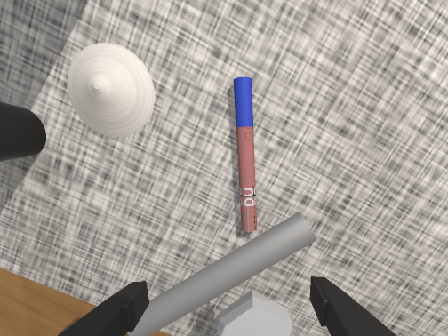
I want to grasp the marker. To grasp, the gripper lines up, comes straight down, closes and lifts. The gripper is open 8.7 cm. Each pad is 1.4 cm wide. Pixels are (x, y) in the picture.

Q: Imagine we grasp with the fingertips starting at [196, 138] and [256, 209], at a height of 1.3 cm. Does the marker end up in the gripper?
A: No.
